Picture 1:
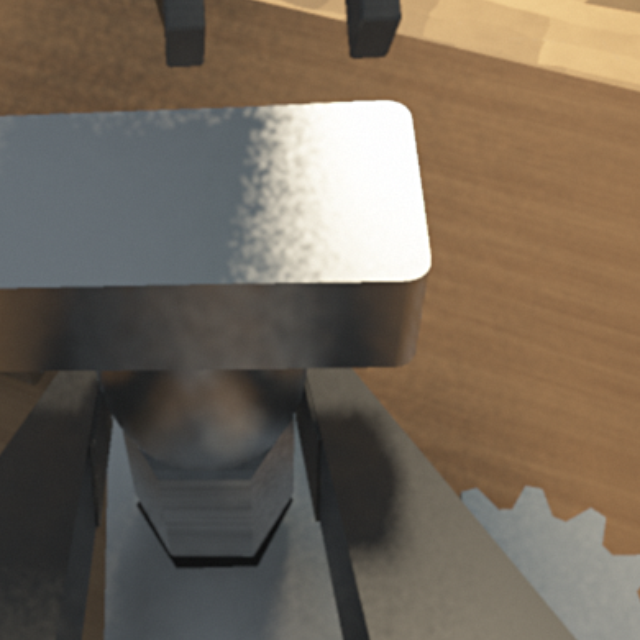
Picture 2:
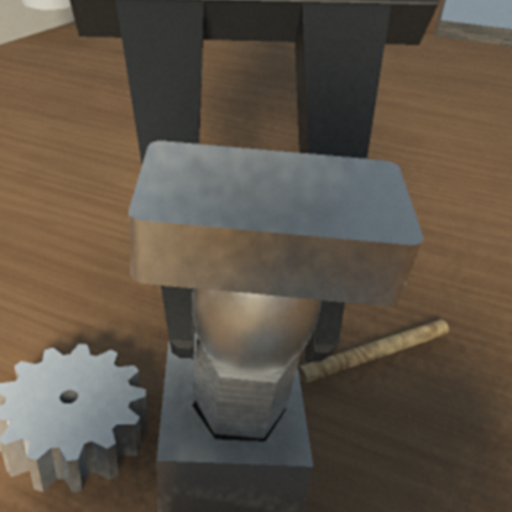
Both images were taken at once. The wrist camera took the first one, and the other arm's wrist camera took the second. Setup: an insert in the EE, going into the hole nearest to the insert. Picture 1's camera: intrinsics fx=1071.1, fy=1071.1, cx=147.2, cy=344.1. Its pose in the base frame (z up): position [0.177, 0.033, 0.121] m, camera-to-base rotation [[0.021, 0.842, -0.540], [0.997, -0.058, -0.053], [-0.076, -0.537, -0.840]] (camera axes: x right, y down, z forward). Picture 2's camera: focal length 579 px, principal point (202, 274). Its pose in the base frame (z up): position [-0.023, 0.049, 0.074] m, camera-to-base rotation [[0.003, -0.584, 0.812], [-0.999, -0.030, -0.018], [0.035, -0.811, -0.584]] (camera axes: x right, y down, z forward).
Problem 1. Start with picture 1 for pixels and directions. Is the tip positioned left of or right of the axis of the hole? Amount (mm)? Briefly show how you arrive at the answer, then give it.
Tip at (213, 496), hole at (214, 502)
Gap along the axis ≈ 2.3 mm
Pushed straight in, it lands at (214, 502)
Its miss has a component of 0.2 px left
Scale that way ≈ 5.46 px/mm
Offset = 0.2 / 5.46 = 0.0 mm
Final answer: 0.0 mm
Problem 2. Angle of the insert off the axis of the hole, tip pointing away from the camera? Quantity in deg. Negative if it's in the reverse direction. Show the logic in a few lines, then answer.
If it were straight, the insert would be seen about 24° from end-on
It's seen about 30° from end-on
Its tail end leans 30 - 24 = 6° away from the camera, so its tip points towards the camera
Final answer: -6
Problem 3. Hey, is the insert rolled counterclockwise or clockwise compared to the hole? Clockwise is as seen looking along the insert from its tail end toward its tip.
Clockwise
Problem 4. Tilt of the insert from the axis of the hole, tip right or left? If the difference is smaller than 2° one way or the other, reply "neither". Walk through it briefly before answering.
Tip at (213, 496)
50 mm back along its center line: (197, 321)
If it were straight, that would be at (205, 350)
The difference has a component of 6.8 px left
At about 6.97 px/mm, that's 6.8 / 6.97 = 1.0 mm
Its tail end leans asin(1.0 / 50) = 1° that way, so its tip points right
Final answer: neither
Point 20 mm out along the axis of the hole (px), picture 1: (211, 453)
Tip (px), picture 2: (239, 402)
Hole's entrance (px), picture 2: (239, 407)
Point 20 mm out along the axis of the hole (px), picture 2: (244, 359)
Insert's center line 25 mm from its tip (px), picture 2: (248, 346)
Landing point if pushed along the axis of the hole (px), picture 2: (239, 407)
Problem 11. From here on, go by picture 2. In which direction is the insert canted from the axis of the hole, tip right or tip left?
Left
